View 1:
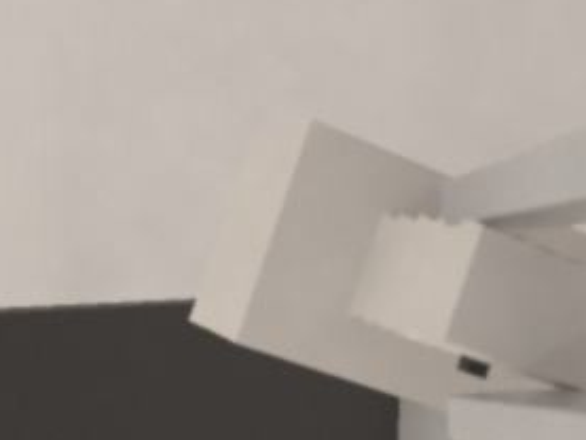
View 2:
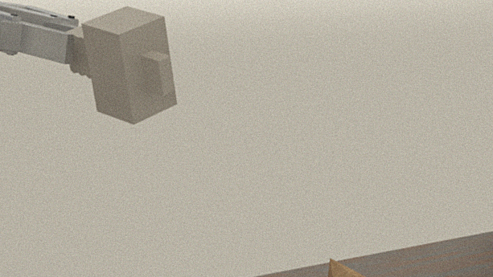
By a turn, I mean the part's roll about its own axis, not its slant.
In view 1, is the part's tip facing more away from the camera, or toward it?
away

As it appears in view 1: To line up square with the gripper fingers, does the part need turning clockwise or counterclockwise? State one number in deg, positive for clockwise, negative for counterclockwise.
-20

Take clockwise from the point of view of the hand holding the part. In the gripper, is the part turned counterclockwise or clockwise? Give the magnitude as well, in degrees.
20° clockwise

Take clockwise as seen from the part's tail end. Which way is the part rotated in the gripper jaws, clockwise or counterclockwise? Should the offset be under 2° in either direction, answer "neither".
clockwise
